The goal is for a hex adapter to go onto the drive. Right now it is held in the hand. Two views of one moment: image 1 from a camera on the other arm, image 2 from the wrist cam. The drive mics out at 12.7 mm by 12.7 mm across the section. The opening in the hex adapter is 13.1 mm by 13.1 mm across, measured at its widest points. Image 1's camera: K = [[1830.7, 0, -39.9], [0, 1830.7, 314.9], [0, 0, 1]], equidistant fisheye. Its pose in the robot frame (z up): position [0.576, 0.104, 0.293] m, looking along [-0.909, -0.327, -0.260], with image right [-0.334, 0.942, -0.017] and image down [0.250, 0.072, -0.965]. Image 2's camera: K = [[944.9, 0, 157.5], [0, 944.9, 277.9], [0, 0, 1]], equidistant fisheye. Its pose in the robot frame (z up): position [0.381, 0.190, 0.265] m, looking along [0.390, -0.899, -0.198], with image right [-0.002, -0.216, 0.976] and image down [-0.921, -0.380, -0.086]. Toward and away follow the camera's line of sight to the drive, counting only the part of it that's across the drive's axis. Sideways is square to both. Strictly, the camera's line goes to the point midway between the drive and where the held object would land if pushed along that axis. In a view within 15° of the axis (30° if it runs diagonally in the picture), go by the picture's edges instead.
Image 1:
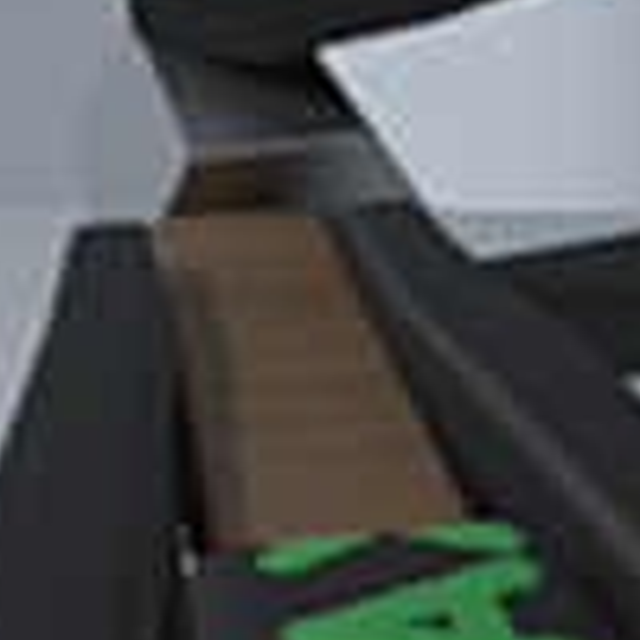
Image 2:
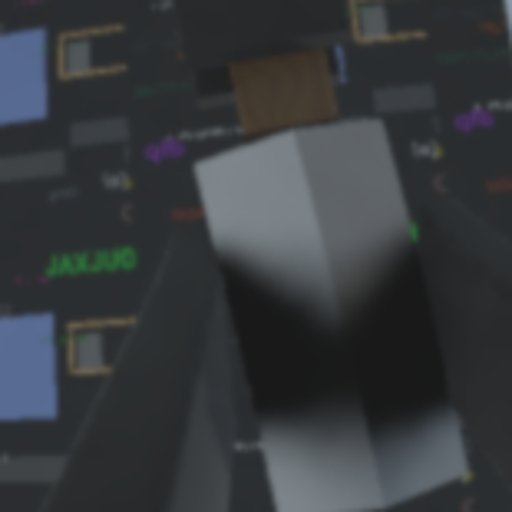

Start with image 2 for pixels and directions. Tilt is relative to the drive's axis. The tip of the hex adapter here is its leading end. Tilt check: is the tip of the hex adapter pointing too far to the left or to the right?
left

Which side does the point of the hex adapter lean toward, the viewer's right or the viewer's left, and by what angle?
The viewer's left, 4°

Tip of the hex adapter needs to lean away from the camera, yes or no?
Yes

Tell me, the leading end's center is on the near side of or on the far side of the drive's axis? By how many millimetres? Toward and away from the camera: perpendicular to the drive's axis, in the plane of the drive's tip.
Near side, 5.0 mm

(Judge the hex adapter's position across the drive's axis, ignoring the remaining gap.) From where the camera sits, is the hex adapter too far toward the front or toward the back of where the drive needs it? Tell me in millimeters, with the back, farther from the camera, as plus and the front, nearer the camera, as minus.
-5.0 mm

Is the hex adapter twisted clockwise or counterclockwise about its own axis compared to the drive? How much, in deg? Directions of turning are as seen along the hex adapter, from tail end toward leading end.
Clockwise, 3 degrees

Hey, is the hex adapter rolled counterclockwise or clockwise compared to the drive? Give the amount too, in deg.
Clockwise, 3 degrees

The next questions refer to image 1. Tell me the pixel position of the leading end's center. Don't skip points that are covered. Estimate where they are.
(296, 294)

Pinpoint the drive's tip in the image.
(235, 296)

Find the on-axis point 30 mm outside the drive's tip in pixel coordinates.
(196, 181)

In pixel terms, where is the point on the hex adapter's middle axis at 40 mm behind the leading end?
(216, 126)

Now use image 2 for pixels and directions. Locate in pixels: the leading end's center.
(285, 151)

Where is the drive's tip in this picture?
(291, 136)

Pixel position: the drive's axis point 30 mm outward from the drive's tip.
(331, 354)

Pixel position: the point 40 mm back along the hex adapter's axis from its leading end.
(358, 449)

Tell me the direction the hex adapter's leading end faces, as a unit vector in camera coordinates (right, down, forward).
[-0.23, -0.97, 0.08]

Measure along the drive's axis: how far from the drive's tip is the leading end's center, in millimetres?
3.0 mm

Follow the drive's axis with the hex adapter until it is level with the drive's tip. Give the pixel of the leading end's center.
(281, 129)

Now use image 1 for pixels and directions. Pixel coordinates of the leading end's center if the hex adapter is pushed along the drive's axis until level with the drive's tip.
(302, 308)

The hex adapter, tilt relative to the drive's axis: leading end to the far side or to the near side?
Far side

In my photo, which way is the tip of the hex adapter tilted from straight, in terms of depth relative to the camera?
Away from the camera

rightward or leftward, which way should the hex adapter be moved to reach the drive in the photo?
leftward

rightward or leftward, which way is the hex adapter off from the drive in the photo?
rightward
